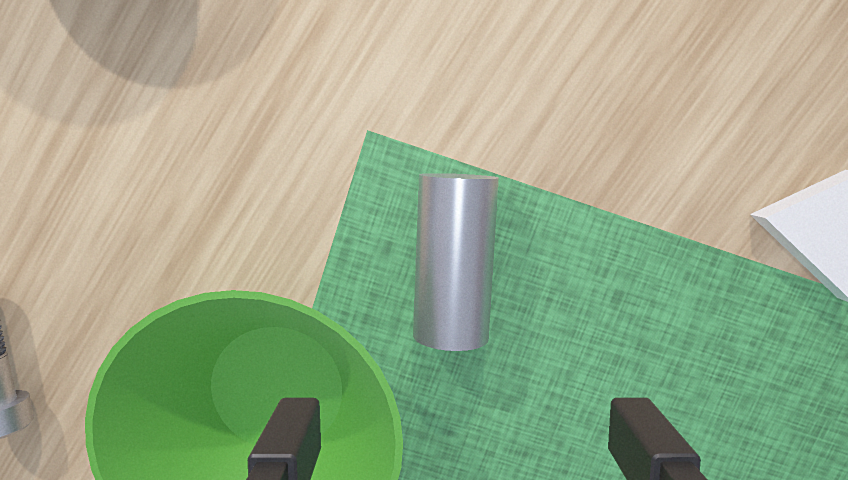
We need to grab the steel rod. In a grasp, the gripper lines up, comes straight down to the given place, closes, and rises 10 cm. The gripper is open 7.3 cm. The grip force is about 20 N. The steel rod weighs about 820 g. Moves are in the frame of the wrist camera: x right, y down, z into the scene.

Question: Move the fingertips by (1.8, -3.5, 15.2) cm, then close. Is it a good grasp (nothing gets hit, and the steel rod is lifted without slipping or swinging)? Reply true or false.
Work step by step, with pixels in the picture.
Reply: Open fingertips: (409, 262) and (547, 262)
Their height above the table: 1.3 cm
Way in: clear.
The fingers overlap it by 2.7 cm from their tips.
Width at the pads: 3.9 cm
Once gripped, the pads press on it head-on.
Weight: about 820 g
Center of mass: (454, 258), 0.4 cm horizontally from the middle of where it's gripped
The pads can hold that.
Answer: true

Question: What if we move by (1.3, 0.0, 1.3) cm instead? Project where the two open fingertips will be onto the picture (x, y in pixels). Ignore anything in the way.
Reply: (378, 408) and (641, 408)
